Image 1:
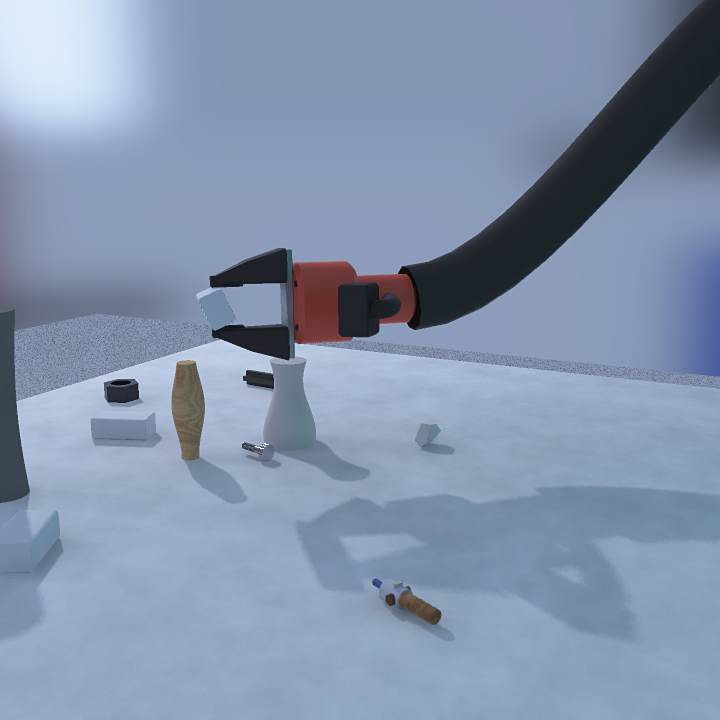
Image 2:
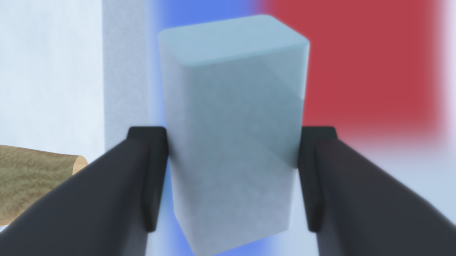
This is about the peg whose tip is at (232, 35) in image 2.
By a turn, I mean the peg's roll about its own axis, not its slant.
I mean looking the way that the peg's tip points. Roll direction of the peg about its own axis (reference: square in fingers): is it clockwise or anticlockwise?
clockwise

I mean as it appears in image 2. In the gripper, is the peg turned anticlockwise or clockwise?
anticlockwise

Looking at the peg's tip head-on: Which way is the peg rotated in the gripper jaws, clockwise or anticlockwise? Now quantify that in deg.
anticlockwise, 23.9°
